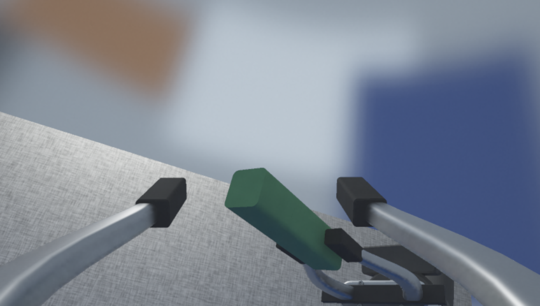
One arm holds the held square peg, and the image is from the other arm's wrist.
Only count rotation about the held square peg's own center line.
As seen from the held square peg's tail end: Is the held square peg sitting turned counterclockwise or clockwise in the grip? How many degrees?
5° counterclockwise

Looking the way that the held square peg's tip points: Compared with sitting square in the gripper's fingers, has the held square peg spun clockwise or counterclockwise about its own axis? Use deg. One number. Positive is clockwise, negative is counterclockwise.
-5

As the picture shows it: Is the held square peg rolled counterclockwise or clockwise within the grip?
Clockwise

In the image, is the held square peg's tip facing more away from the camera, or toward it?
Toward
